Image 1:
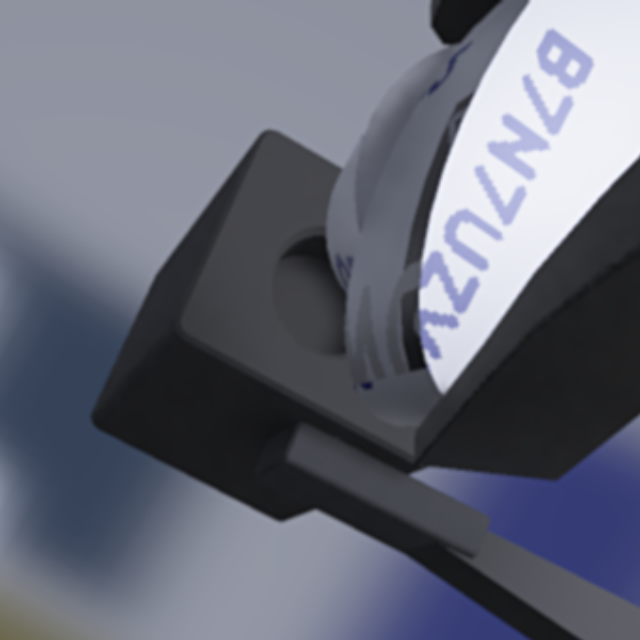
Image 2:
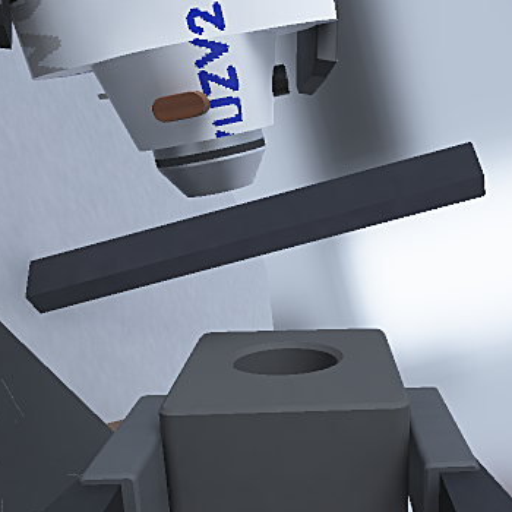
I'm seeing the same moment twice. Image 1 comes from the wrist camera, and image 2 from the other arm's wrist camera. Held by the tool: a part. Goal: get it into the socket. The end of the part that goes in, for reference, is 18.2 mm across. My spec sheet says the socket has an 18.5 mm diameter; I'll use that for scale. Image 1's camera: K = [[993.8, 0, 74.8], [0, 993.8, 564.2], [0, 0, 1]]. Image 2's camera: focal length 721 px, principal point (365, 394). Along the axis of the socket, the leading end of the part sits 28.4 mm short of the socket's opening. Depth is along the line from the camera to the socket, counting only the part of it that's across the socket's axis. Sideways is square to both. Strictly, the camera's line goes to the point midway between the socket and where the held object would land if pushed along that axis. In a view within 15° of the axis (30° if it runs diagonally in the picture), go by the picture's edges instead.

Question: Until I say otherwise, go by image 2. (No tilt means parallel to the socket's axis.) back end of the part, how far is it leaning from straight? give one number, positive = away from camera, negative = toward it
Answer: -2.6°
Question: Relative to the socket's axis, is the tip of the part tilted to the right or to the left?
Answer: Right
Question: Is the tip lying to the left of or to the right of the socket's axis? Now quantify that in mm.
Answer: Left, 9.4 mm
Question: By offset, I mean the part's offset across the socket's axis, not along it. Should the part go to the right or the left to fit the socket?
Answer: It should go to the right.
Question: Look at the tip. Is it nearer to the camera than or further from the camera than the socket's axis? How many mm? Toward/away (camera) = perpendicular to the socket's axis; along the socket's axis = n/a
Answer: Further, 5.6 mm
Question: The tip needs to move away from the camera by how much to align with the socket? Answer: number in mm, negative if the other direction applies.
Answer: -5.6
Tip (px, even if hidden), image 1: (382, 250)
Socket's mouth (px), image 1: (333, 291)
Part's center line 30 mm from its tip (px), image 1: (553, 168)
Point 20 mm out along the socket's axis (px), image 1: (406, 232)
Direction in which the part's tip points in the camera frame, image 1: [-0.20, -0.07, 0.98]
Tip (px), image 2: (220, 189)
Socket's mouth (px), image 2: (285, 357)
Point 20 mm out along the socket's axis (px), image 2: (280, 242)
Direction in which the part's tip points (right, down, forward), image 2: [0.18, 0.90, 0.40]
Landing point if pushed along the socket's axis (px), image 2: (232, 351)
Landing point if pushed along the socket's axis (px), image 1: (281, 333)
